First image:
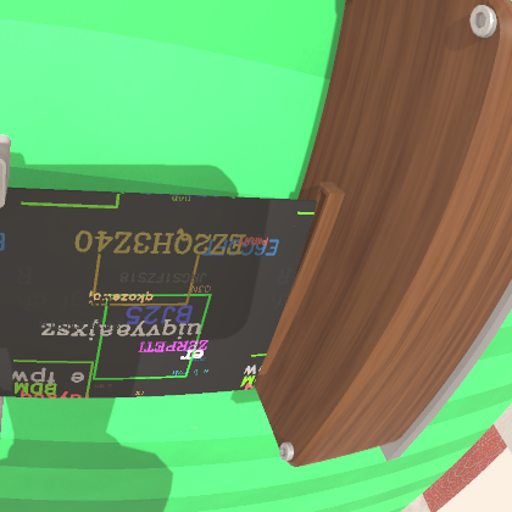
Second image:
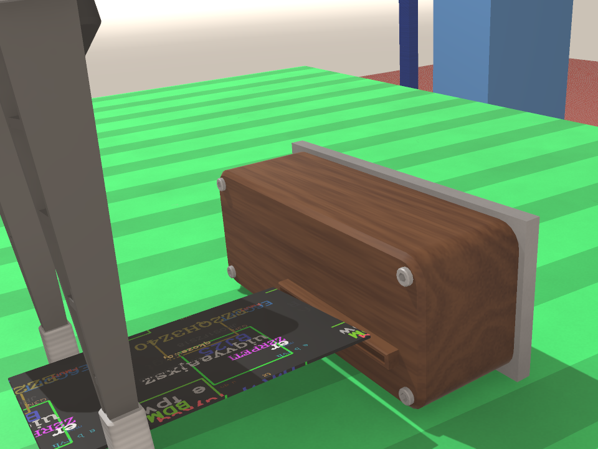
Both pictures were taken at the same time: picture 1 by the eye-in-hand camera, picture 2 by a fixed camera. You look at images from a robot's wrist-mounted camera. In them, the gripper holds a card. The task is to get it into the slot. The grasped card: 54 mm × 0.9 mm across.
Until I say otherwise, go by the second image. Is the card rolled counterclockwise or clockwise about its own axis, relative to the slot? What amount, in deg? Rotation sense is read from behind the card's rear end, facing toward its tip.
Counterclockwise, 7°
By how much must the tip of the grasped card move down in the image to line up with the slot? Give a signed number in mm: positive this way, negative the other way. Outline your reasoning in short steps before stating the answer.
Tip at [317, 309], slot at [326, 321]
Gap along the axis ≈ 3.2 mm
Pushed straight in, it lands at [325, 306]
Its miss has a component of 14.9 px up in the image
Scale that way ≈ 3.27 px/mm
Offset = 14.9 / 3.27 = 4.6 mm
=> 4.6
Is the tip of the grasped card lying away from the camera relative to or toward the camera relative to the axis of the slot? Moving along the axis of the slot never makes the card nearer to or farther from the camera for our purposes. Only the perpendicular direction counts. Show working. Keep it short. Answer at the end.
The second image: tip at [317, 309], slot at [326, 321]
The first image: tip at [284, 305], slot at [286, 291]
Let g be the gap along the axis, d the offset away from the second image's camera, and s the offset downward in the second image
s ≈ -4.6 mm
In the second image it looks 1.4 mm out along the axis: 0.88 g + 0.48 d + 0.01 s = 1.4
In the first image it looks 3.5 mm across the axis (down is positive): -0.99 d - 0.13 s = 3.5
Solving: g = 3.2 mm, d = -2.9 mm
=> Toward
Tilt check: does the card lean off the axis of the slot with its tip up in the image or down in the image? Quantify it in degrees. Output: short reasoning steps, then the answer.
Tip at [317, 309]
50 mm back along its center line: [163, 367]
If it were straight, that would be at [164, 368]
The difference has a component of 1.1 px up in the image
At about 3.74 px/mm, that's 1.1 / 3.74 = 0.3 mm
Its rear end leans asin(0.3 / 50) = 0° that way
=> 0°
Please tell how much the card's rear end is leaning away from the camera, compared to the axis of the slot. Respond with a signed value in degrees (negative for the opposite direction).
0
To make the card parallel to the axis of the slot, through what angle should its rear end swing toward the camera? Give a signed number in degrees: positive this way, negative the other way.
0
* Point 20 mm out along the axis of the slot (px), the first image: [215, 294]
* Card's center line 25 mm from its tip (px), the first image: [189, 309]
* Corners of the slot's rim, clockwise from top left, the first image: [320, 189], [326, 195], [253, 369], [250, 362]
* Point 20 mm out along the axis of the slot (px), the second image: [271, 343]
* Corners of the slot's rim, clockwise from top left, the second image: [279, 286], [384, 356], [384, 364], [280, 293]
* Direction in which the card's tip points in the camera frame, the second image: [0.84, -0.25, 0.48]
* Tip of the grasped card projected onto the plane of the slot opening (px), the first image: [295, 304]
